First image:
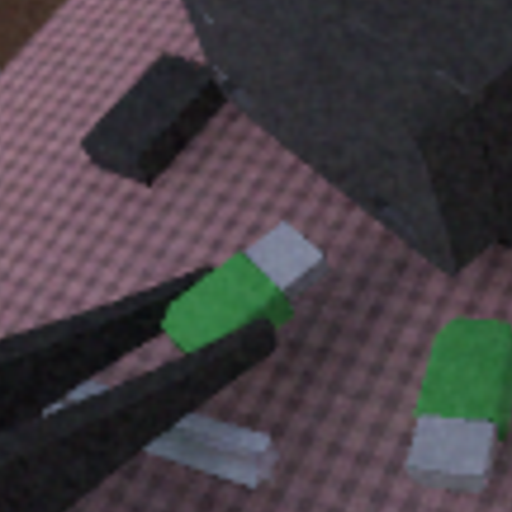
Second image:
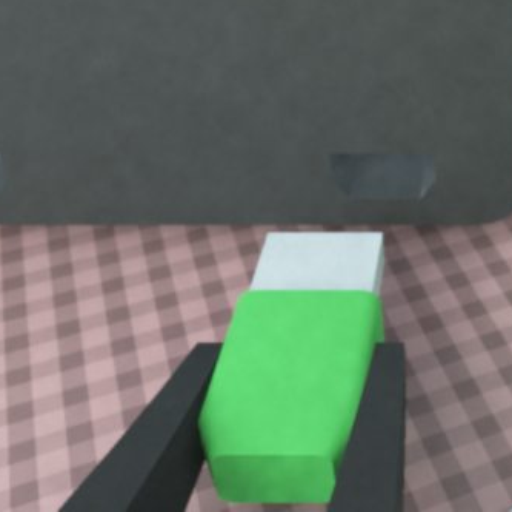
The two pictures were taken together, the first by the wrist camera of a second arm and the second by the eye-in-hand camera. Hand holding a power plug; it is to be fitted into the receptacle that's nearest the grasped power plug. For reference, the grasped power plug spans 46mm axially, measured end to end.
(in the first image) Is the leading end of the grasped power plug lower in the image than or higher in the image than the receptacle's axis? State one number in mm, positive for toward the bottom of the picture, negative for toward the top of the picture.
-5.6
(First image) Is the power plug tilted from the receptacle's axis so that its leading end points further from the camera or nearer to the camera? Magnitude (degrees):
0°
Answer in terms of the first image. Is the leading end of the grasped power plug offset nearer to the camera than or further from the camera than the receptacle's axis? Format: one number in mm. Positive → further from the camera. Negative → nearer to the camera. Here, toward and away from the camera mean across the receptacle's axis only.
+4.2
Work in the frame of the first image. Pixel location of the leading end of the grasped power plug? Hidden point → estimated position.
[310, 249]
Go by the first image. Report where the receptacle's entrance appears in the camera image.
[389, 211]
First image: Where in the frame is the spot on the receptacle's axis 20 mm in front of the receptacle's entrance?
[336, 253]
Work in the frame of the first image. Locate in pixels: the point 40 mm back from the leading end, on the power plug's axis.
[199, 336]
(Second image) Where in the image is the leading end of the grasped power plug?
[327, 255]
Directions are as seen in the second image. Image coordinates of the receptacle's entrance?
[383, 176]
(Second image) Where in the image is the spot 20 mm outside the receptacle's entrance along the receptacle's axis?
[370, 242]
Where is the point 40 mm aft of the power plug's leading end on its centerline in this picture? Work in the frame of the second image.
[283, 441]
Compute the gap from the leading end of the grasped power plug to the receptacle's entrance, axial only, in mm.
24.1 mm
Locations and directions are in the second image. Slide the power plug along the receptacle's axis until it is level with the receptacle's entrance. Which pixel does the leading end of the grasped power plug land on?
[347, 174]
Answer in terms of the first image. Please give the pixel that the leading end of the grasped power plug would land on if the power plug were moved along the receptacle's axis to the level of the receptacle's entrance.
[374, 199]
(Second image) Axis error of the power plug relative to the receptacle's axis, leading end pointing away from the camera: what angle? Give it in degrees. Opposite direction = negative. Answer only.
0
